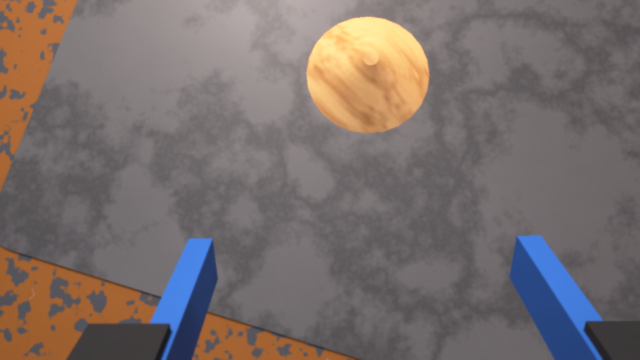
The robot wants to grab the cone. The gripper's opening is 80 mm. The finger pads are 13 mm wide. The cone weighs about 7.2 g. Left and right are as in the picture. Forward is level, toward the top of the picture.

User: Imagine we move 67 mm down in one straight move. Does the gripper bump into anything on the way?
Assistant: Yes.
